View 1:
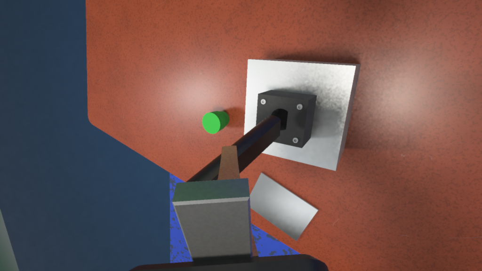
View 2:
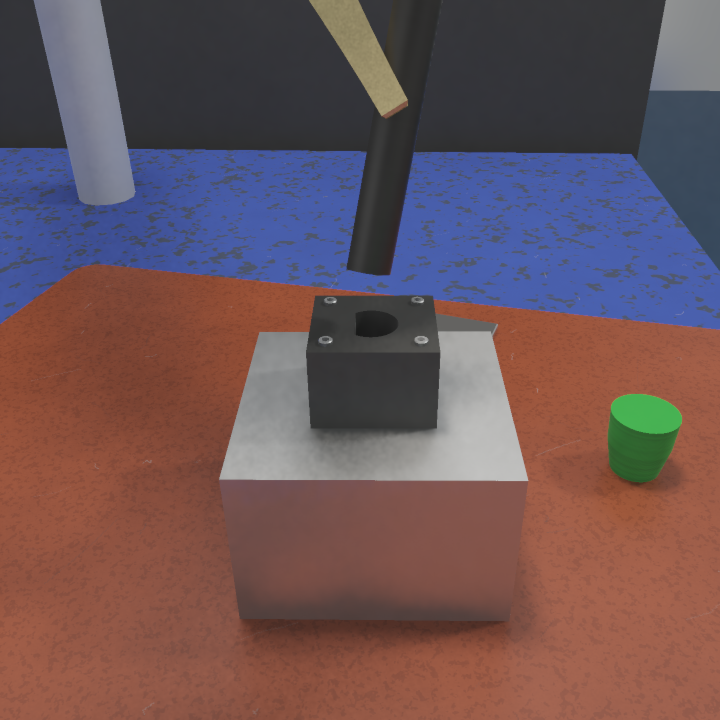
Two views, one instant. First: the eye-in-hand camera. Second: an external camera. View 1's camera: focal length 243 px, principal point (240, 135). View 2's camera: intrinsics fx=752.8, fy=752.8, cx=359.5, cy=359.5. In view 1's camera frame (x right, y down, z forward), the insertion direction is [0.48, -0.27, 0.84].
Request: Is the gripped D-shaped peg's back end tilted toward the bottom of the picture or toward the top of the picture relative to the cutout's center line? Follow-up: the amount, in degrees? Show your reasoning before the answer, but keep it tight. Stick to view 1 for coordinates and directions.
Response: Tip at (274, 125)
50 mm back along its center line: (228, 166)
If it were straight, that would be at (240, 147)
The difference has a component of 23.6 px toward the bottom of the picture
At about 1.66 px/mm, that's 23.6 / 1.66 = 14.2 mm
Its back end leans asin(14.2 / 50) = 16° that way, so its tip points toward the top of the picture
Answer: down, 16°
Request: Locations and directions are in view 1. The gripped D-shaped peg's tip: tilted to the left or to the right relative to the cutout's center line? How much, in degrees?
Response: right, 11°
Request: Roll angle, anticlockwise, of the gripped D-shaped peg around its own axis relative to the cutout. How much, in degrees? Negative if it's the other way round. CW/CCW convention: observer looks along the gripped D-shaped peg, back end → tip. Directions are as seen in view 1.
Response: -5
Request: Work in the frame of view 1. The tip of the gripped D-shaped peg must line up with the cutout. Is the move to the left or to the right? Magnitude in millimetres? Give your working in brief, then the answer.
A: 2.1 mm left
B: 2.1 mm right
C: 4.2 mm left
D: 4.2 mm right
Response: Tip at (274, 125), cutout at (280, 119)
Gap along the axis ≈ 18.7 mm
Pushed straight in, it lands at (283, 120)
Its miss has a component of 2.6 px to the right
Scale that way ≈ 1.25 px/mm
Offset = 2.6 / 1.25 = 2.1 mm
Answer: A
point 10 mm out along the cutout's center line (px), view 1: (276, 122)
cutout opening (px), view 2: (371, 323)
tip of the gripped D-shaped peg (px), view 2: (363, 269)
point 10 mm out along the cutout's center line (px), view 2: (370, 295)
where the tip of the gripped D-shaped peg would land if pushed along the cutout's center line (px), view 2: (364, 323)
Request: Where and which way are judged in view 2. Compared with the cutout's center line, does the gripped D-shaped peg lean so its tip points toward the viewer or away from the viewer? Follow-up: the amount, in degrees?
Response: toward, 17°
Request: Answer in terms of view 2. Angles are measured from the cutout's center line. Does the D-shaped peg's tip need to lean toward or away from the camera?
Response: It needs to lean away from the camera.
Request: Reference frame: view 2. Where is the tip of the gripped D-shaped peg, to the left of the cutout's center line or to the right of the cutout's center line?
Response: left
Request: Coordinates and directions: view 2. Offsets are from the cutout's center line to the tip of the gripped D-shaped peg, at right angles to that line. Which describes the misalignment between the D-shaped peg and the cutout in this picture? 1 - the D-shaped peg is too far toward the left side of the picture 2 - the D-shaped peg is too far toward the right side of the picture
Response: 1
